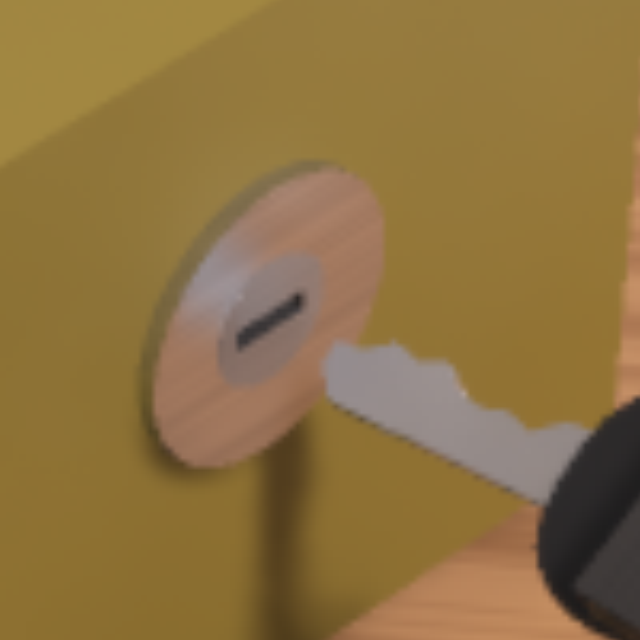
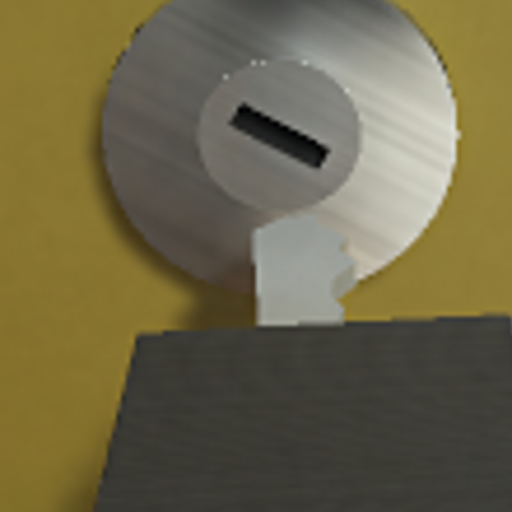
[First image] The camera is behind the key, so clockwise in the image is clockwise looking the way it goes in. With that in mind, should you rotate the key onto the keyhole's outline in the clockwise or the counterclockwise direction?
Rotate it in the clockwise direction.
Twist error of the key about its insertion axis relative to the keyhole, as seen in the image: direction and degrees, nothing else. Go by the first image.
counterclockwise 32.6°
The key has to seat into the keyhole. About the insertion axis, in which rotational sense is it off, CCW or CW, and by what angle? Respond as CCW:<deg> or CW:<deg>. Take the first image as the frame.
CCW:32.6
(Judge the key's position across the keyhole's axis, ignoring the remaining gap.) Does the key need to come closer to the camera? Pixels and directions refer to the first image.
Yes.
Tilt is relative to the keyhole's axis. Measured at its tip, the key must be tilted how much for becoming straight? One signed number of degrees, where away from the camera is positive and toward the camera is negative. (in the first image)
-6.0°
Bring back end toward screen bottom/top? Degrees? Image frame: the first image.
Toward screen bottom, 5.3°
